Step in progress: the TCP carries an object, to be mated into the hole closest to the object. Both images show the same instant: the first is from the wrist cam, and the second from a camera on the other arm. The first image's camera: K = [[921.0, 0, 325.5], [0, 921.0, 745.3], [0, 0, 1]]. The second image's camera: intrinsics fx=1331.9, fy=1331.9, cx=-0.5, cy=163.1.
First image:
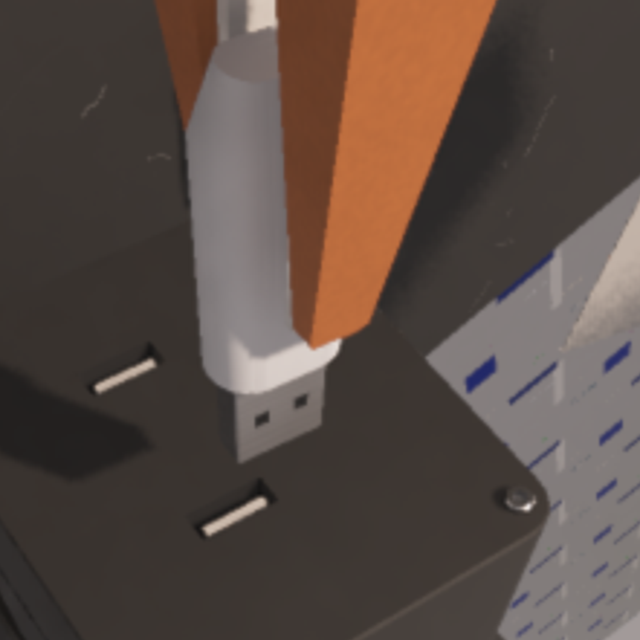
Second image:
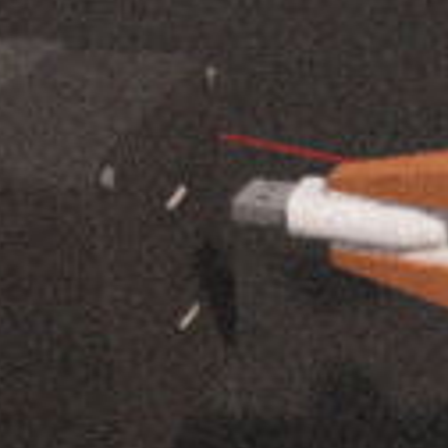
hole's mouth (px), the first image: [232, 507]
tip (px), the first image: [270, 433]
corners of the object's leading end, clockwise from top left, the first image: [218, 440], [301, 402], [321, 426], [238, 465]
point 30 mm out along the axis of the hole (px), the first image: [220, 334]
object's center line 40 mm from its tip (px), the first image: [274, 80]
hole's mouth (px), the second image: [180, 201]
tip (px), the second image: [242, 199]
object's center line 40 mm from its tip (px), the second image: [437, 222]
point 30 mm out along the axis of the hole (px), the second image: [315, 212]
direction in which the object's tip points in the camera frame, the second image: [-0.86, -0.10, 0.51]
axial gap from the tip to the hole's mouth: 15.9 mm
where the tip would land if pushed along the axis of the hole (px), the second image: [171, 194]
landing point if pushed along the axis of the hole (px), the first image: [270, 513]
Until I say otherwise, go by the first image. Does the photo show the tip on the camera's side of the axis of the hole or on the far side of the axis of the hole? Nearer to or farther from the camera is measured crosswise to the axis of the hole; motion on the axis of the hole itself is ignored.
camera's side
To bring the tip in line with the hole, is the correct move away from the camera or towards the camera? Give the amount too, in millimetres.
away, 1.1 mm
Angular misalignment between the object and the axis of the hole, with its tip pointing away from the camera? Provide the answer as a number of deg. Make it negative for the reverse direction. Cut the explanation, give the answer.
-2
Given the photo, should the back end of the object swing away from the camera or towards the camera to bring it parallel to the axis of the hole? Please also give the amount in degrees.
towards, 2°
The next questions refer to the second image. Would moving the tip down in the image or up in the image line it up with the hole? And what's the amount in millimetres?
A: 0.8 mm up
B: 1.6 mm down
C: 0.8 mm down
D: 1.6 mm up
B
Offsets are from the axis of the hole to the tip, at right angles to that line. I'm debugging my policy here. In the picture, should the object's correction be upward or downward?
Downward
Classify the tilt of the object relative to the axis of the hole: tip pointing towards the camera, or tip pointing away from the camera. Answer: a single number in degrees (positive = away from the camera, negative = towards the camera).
1
